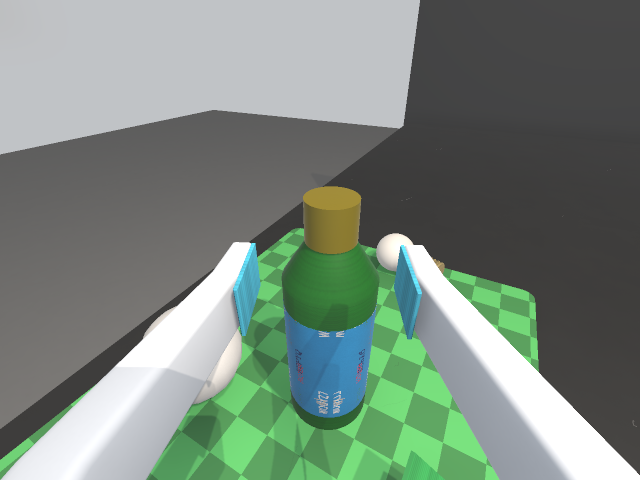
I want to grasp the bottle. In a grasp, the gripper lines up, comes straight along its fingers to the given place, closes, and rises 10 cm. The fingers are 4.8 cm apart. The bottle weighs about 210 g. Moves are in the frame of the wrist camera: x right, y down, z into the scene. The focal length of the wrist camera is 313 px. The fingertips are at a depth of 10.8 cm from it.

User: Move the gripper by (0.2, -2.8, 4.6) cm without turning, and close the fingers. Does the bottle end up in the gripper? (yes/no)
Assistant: yes

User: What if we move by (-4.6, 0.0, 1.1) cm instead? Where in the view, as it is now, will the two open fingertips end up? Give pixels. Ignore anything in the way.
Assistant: (143, 262) and (267, 264)

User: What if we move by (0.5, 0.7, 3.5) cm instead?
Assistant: (284, 274) and (388, 276)
